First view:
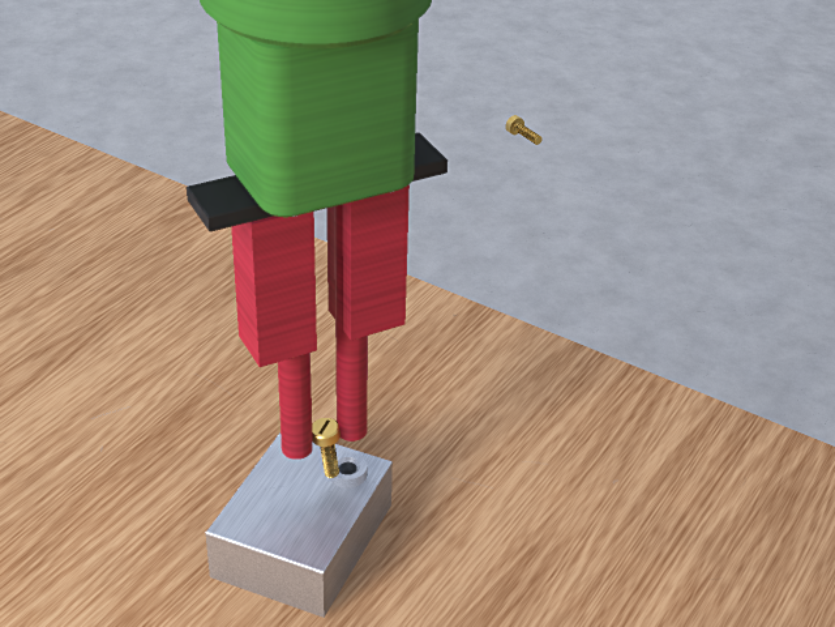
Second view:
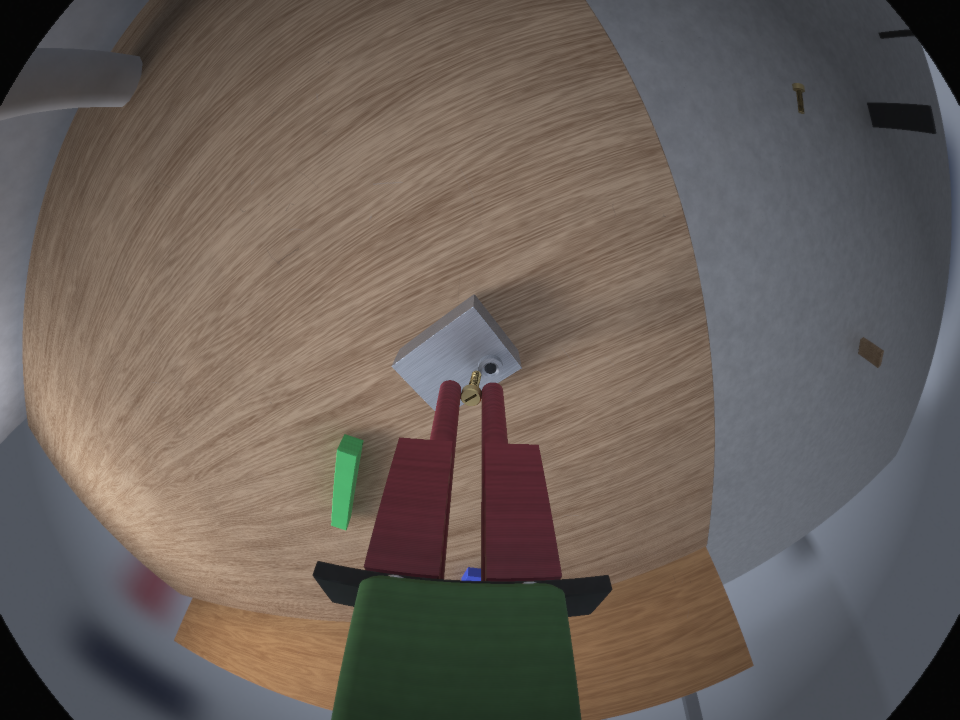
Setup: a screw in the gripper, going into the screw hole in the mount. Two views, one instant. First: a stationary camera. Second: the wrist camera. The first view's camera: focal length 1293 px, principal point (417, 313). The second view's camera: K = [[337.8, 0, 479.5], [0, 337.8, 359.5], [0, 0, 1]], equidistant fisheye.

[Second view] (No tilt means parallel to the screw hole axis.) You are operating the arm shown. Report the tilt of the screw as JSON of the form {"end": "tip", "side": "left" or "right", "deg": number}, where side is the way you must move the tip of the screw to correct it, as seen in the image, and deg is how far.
{"end": "tip", "side": "left", "deg": 6}
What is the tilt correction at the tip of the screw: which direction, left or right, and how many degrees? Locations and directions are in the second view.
Left, 6°
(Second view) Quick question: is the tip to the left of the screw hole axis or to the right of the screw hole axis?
left
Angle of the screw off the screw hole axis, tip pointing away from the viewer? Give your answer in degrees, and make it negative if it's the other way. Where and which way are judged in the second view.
1
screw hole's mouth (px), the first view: (347, 465)
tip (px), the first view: (332, 473)
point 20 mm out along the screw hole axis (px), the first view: (347, 428)
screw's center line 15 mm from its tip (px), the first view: (327, 446)
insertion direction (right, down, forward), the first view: [-0.03, 0.80, 0.60]
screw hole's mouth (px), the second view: (490, 369)
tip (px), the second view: (476, 374)
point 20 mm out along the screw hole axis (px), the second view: (491, 387)
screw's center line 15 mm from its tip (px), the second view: (473, 387)
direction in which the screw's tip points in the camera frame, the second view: [0.12, -0.45, 0.89]
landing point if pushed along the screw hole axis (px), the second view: (476, 373)
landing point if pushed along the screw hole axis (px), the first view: (332, 476)
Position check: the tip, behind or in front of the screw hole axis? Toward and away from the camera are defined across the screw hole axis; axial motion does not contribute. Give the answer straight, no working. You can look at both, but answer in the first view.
in front
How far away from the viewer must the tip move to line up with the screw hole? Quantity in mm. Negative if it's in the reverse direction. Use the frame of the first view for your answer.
6.0
